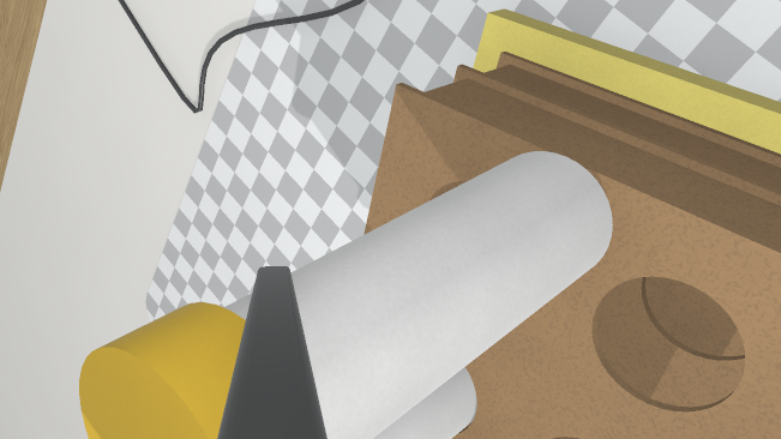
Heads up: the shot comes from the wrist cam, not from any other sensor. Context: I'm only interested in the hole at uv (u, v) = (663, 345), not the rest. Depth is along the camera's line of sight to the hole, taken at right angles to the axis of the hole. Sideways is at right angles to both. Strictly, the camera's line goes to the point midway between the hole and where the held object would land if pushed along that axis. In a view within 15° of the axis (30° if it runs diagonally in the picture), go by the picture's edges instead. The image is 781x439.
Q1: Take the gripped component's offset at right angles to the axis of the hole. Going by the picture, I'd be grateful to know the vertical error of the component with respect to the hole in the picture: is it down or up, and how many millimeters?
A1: Up, 33.4 mm
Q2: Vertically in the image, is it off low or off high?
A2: High
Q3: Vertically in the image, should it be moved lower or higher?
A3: Lower
